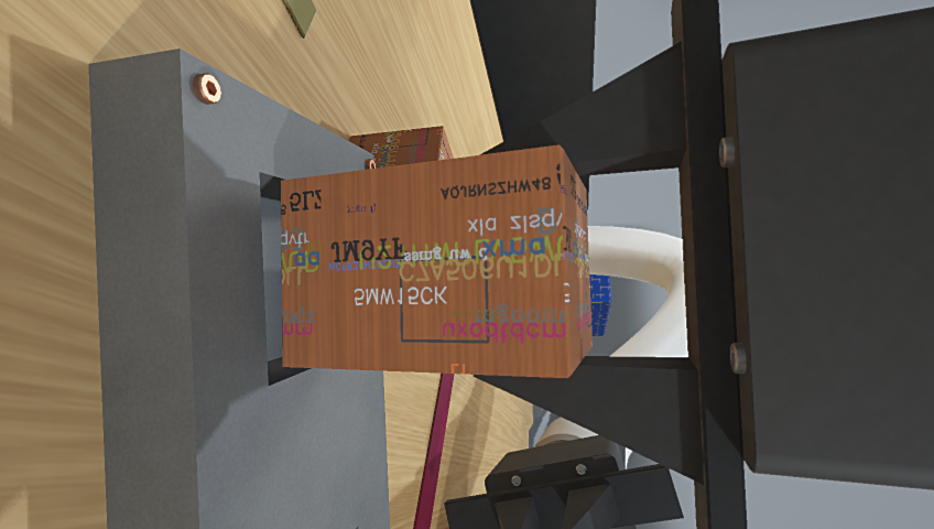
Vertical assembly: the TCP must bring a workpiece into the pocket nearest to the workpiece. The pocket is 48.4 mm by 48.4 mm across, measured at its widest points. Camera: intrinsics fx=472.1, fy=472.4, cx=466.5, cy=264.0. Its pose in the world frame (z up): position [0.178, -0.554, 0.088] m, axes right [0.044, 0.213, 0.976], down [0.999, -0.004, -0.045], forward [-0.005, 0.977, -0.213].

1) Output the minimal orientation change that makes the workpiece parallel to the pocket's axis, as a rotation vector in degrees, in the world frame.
[-8, 0, 0]
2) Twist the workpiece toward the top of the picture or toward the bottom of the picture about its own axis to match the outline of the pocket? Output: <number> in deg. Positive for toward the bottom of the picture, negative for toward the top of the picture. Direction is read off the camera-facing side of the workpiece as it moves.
3
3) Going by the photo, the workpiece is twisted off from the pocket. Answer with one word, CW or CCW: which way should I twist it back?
CCW
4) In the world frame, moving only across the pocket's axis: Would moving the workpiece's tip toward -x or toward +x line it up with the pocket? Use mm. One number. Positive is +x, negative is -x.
0
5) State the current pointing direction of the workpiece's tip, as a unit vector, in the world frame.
[0.00, 0.13, -0.99]
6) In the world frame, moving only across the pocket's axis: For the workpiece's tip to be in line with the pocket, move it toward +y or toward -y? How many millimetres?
+y, 6 mm
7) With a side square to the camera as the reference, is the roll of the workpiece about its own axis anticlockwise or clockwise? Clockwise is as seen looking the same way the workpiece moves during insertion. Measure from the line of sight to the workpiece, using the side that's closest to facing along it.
Clockwise
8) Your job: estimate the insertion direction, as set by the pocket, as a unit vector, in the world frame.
[0.00, 0.00, -1.00]
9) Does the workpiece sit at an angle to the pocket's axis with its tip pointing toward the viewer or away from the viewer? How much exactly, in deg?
Away, 8 degrees
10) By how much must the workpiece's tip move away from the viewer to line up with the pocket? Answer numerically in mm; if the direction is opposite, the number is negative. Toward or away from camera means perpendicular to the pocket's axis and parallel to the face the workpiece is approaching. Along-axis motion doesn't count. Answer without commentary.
6
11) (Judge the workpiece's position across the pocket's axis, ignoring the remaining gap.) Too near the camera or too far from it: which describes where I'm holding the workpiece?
Too near the camera.
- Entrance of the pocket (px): [319, 275]
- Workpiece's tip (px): [335, 274]
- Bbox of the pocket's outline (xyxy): [259, 171, 361, 386]
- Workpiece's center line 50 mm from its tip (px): [525, 266]
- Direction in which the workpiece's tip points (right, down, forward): [-0.94, 0.04, 0.34]
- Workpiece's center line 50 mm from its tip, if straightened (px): [529, 265]
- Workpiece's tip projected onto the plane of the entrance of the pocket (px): [307, 275]
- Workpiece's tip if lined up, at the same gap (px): [347, 274]
